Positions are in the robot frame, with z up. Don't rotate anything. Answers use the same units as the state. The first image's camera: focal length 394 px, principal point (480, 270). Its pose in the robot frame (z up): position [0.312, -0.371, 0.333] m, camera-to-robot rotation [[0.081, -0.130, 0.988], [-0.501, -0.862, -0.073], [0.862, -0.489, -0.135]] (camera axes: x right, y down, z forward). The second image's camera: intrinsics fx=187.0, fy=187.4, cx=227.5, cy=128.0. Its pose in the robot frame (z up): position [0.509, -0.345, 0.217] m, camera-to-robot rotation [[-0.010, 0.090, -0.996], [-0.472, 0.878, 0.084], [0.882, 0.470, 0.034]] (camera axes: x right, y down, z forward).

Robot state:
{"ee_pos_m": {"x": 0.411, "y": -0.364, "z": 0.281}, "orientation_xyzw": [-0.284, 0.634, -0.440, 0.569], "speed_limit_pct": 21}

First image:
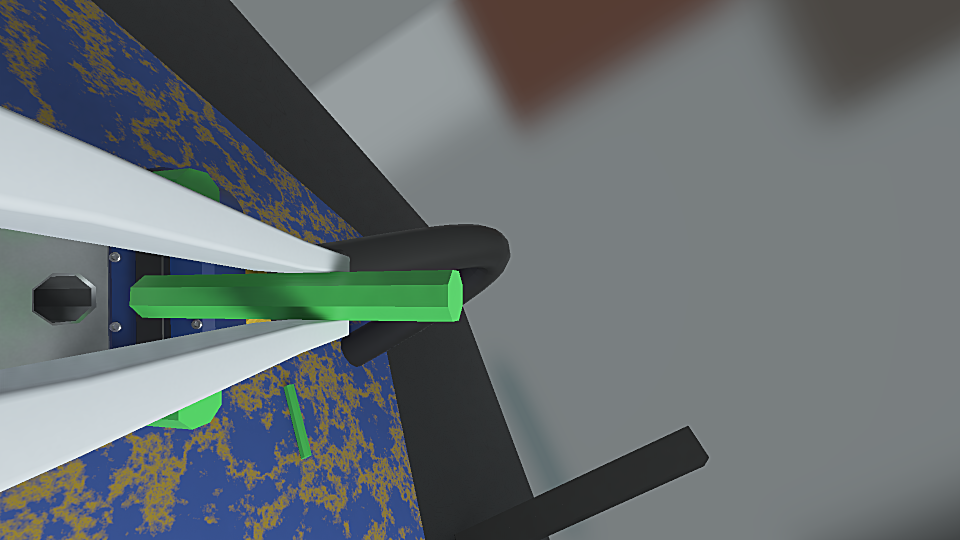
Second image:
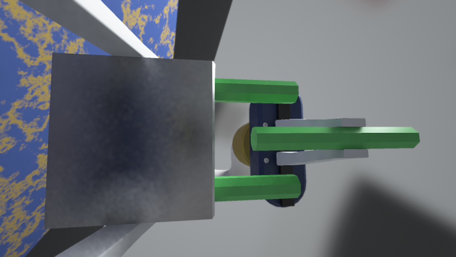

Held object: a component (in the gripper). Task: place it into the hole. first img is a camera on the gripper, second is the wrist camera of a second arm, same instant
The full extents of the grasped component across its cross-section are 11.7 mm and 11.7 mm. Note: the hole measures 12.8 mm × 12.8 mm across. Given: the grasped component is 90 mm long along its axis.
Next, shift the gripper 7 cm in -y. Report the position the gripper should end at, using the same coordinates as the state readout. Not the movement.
{"x": 0.411, "y": -0.434, "z": 0.281}
